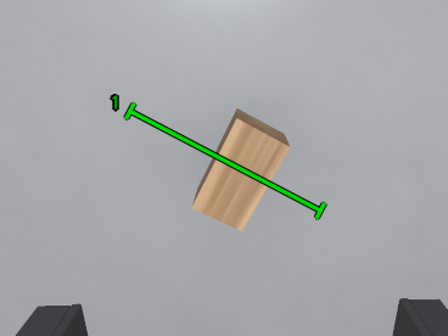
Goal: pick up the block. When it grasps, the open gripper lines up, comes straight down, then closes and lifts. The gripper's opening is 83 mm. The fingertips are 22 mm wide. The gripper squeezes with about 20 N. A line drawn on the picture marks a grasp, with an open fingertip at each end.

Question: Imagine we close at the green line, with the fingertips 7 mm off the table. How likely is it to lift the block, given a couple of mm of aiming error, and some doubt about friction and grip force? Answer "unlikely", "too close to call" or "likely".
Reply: likely
